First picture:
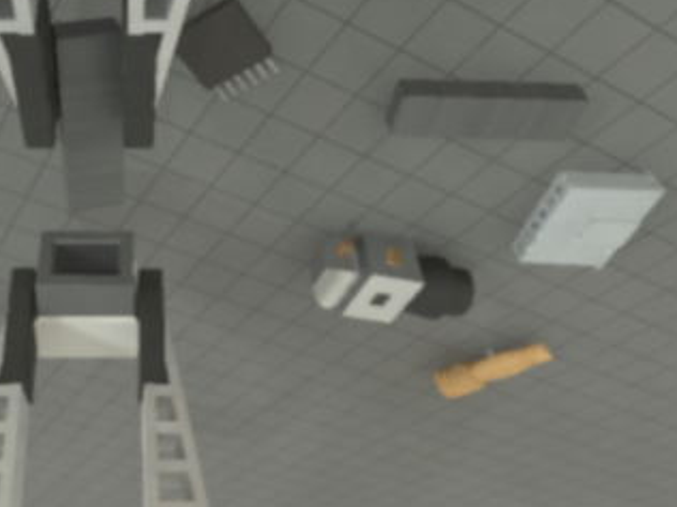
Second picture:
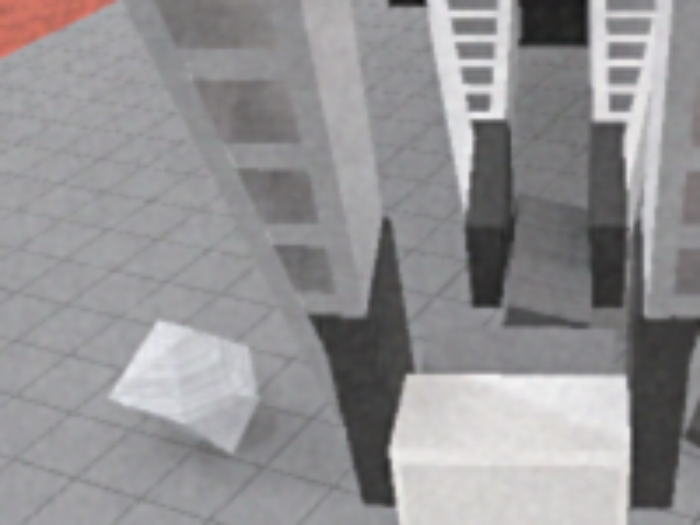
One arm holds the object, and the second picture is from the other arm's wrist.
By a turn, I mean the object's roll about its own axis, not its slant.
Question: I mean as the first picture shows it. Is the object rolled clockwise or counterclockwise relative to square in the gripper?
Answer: counterclockwise
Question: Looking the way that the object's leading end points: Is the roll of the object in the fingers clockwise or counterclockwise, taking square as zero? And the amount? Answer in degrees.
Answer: counterclockwise, 14°
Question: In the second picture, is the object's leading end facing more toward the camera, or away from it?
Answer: toward
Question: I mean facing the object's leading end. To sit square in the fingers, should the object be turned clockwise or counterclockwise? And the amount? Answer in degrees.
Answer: counterclockwise, 14°
